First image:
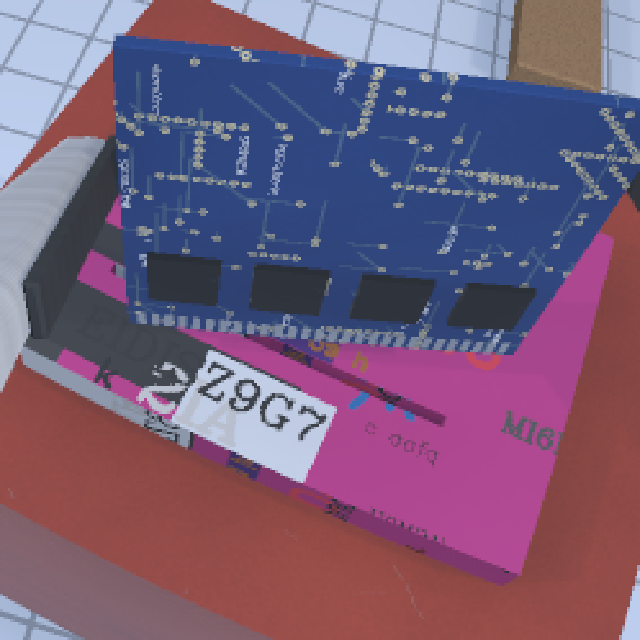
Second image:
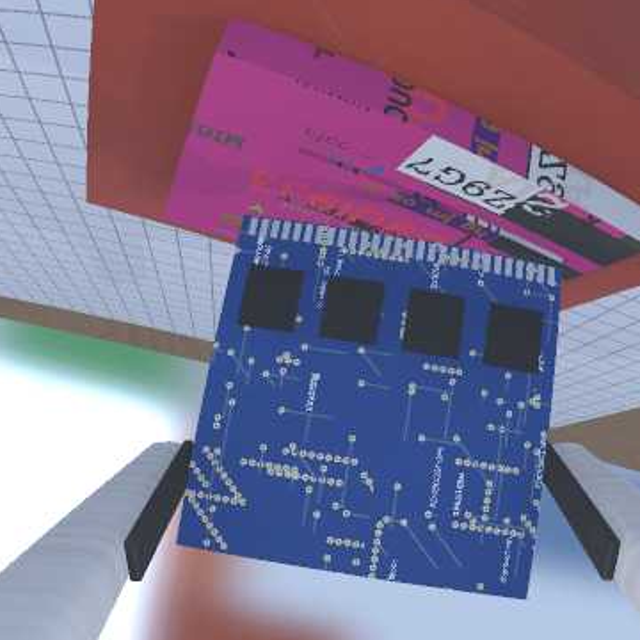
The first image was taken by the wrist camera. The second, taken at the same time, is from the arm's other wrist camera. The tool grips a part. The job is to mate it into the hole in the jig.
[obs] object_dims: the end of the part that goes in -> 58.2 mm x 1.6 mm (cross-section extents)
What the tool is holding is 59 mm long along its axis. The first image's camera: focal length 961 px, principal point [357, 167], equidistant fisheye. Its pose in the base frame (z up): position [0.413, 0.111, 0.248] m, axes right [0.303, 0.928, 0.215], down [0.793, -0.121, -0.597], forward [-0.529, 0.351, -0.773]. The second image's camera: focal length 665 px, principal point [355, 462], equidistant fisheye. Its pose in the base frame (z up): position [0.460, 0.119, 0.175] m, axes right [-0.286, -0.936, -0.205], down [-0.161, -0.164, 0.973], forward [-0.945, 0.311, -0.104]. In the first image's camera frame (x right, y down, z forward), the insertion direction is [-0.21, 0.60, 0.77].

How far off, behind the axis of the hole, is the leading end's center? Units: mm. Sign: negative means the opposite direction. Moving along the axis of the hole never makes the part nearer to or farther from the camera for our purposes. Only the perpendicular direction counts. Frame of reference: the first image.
-0.9
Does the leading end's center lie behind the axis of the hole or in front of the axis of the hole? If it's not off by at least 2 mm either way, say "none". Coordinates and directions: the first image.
none
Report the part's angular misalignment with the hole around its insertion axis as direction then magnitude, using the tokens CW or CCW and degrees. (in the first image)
CCW 21
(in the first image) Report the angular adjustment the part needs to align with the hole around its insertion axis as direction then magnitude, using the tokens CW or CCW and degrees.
CW 21
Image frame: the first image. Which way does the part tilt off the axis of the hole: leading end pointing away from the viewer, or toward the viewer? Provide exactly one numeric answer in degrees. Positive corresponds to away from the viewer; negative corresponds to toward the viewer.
2
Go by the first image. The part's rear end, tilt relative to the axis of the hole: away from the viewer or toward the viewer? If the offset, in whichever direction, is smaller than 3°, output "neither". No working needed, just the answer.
neither
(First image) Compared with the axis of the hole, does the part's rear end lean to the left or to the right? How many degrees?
Left, 2°
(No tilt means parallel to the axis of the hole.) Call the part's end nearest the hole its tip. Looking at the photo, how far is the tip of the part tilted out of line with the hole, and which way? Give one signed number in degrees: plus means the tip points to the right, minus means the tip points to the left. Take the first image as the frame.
2°
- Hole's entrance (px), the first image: [275, 345]
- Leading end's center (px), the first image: [324, 337]
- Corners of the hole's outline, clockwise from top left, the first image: [118, 264], [443, 415], [439, 425], [112, 273]
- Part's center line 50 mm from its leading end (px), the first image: [390, 129]
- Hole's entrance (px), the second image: [444, 206]
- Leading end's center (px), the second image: [404, 238]
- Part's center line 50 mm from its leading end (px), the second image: [360, 519]
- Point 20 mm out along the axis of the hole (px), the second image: [426, 302]
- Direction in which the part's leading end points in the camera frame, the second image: [0.16, -0.98, 0.13]
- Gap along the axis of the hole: 9.7 mm
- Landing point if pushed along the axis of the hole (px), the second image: [414, 193]
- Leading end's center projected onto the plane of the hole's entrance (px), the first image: [313, 364]
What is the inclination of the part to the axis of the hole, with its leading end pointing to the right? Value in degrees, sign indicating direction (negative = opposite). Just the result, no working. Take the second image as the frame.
-3
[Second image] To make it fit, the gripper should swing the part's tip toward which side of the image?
Right
